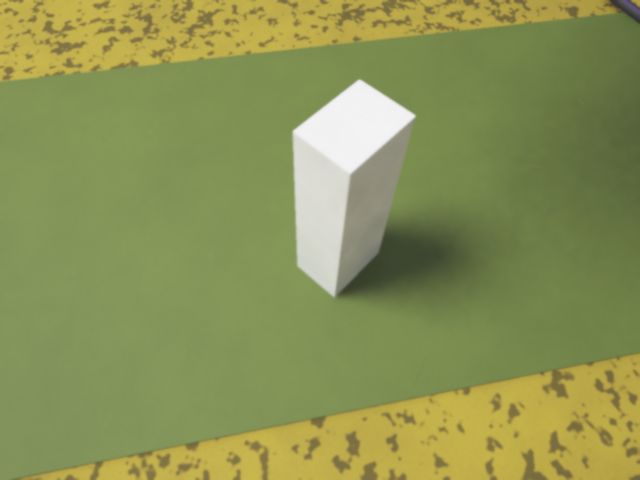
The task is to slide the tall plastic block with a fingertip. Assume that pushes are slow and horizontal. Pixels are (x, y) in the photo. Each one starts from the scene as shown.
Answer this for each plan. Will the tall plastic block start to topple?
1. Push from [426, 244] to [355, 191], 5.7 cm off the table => Yes
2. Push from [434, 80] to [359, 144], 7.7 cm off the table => Yes
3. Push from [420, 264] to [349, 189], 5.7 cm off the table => Yes
